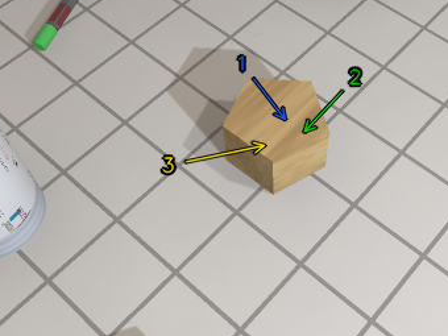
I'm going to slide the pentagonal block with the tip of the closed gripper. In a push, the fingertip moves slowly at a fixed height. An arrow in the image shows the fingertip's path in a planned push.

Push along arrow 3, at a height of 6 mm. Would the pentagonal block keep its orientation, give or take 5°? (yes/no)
yes
